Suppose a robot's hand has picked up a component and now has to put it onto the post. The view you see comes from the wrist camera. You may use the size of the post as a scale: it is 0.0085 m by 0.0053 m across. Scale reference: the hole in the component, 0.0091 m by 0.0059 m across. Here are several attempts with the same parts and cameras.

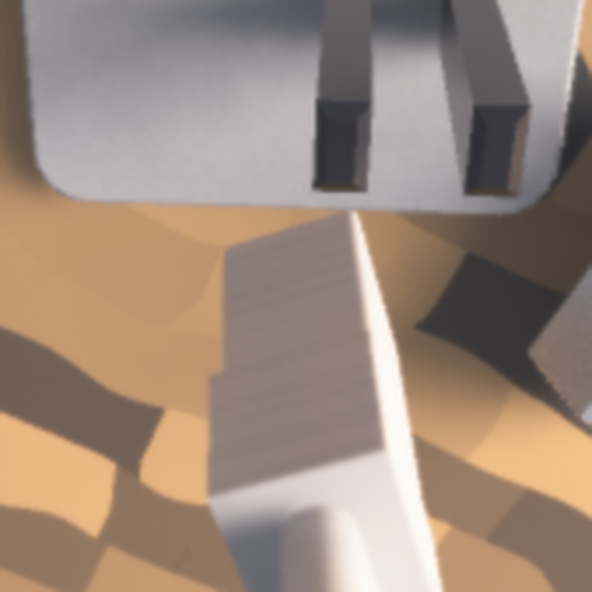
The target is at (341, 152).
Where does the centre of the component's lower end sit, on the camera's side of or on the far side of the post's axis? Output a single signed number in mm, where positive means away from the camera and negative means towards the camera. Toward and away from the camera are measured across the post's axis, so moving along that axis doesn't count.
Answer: +2.4
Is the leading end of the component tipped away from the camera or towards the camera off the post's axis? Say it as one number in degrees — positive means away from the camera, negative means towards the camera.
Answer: -5
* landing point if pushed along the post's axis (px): (320, 177)
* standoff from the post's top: 28.8 mm

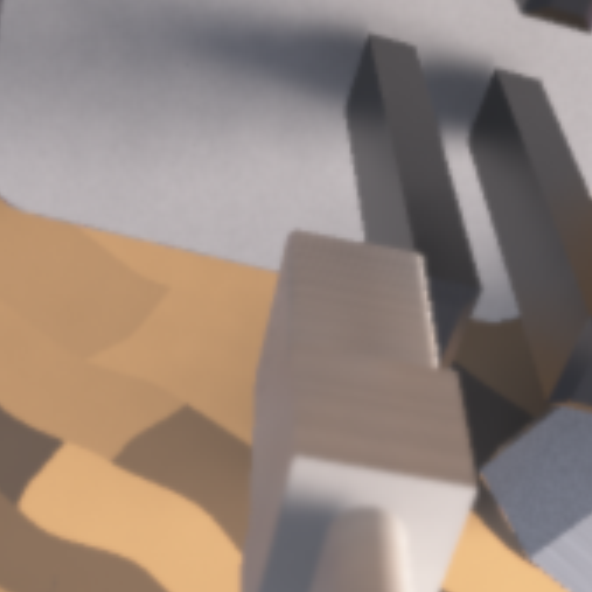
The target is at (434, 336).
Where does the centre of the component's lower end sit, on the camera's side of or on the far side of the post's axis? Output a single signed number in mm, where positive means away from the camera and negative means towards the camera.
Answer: -3.7
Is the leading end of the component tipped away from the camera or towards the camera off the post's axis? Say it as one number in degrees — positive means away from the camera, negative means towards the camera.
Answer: +2
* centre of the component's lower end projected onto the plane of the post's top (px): (334, 315)
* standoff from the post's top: 0.8 mm

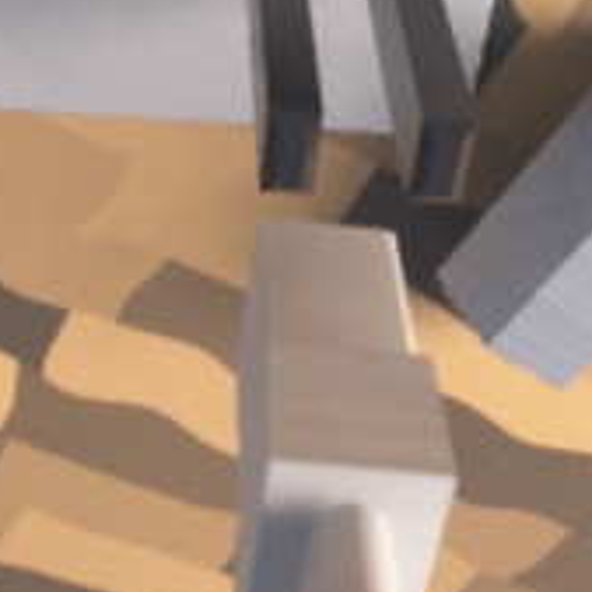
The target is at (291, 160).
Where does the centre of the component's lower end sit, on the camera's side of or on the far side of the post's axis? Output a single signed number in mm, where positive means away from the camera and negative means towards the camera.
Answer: -3.6
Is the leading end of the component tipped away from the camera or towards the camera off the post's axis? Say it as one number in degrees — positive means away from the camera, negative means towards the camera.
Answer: +5
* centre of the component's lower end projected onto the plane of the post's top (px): (293, 123)
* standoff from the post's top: 28.5 mm

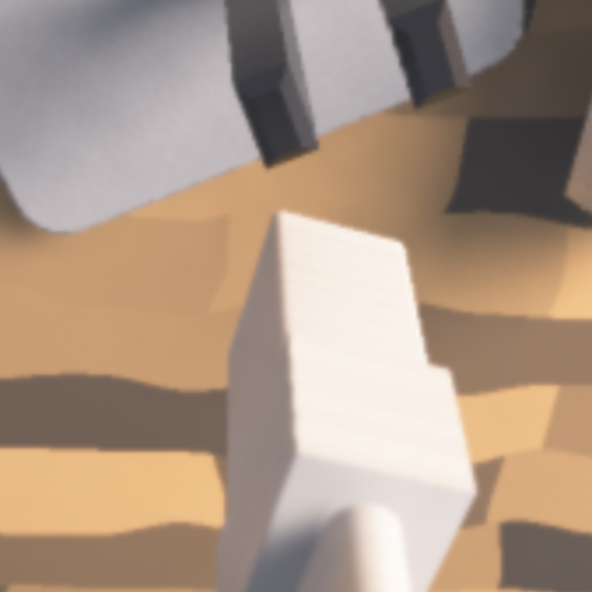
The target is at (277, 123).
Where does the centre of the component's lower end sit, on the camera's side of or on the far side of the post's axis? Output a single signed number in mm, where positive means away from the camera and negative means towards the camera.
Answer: +4.2
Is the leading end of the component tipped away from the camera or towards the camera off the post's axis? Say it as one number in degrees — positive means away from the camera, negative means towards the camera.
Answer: 0
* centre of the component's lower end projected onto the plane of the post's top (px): (290, 166)
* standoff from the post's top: 25.5 mm

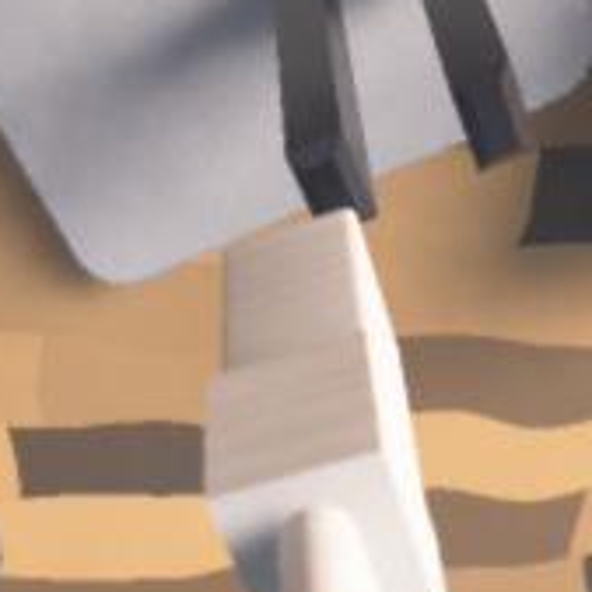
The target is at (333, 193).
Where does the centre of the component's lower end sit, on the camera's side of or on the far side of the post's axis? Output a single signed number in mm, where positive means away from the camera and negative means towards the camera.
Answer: +1.3
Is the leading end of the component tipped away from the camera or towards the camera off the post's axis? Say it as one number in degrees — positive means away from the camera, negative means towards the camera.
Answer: 0
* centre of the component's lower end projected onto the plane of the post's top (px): (303, 212)
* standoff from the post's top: 15.9 mm

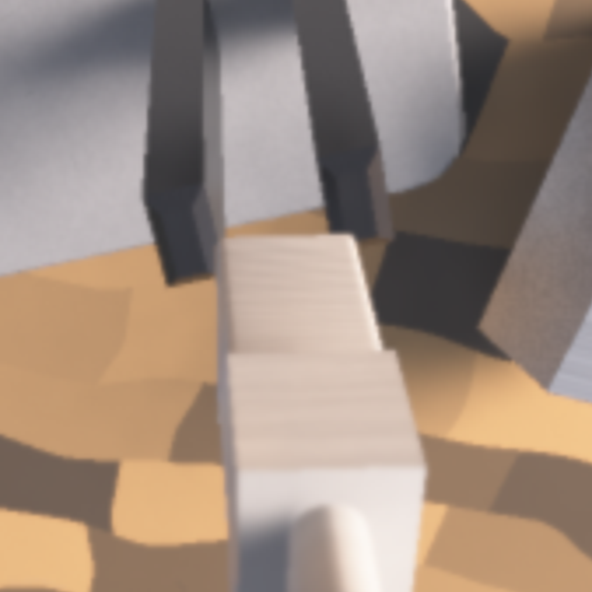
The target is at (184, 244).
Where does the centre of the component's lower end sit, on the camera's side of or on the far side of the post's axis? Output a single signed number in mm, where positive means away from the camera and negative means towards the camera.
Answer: +1.6
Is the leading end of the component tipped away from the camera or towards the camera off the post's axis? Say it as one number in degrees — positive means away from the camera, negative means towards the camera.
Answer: +1
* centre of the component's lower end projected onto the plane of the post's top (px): (277, 258)
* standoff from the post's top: 9.7 mm

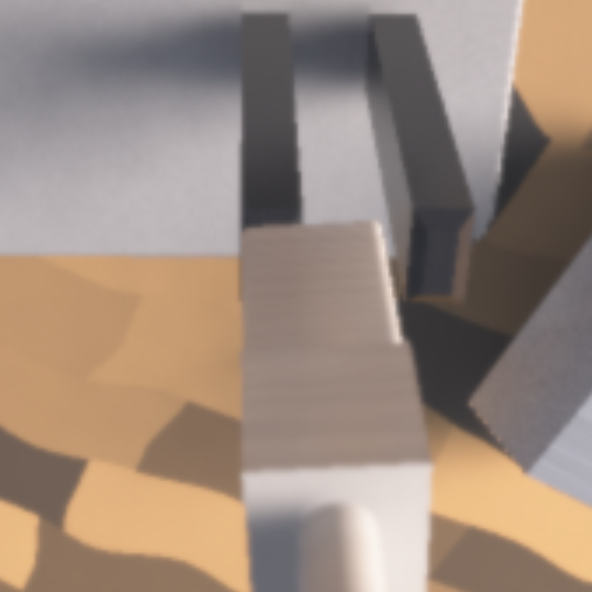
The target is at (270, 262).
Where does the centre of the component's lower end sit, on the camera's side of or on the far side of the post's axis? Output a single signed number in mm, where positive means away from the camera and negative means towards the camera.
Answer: -1.7
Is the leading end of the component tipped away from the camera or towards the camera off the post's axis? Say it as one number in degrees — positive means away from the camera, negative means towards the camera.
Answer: -2
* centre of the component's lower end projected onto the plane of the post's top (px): (307, 241)
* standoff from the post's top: 11.3 mm

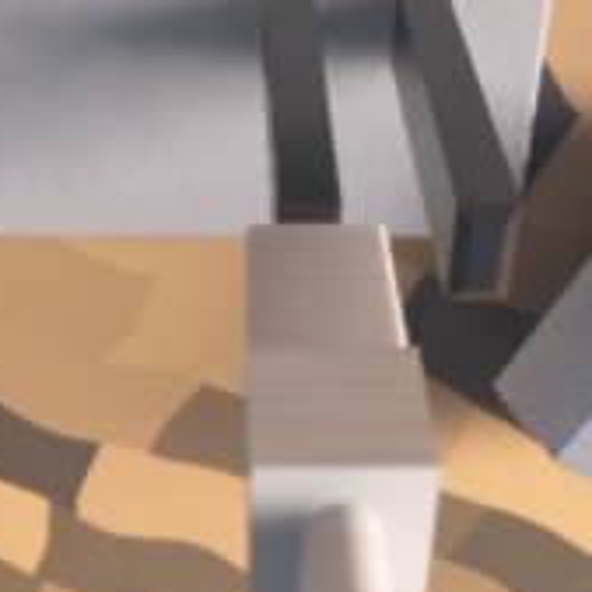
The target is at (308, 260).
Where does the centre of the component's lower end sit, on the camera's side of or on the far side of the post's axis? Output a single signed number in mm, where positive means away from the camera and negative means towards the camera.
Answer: 0.0
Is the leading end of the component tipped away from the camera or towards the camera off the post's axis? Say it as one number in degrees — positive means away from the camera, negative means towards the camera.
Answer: 0
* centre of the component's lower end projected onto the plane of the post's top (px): (308, 260)
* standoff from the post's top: 7.2 mm
